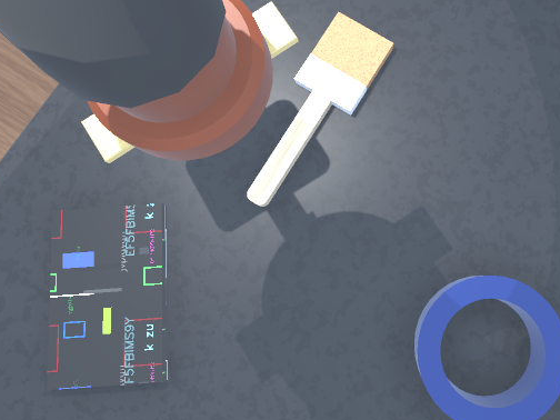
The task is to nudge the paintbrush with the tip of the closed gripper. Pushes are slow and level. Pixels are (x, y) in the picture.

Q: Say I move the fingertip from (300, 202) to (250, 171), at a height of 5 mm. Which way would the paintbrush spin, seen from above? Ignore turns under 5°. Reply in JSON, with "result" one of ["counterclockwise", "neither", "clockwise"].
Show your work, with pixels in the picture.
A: In the picture, it goes mostly left.
The center of mass is at (324, 93).
The push's line passes below the center of mass.
Pushing left, below the center of mass, turns it clockwise.
Answer: {"result": "clockwise"}
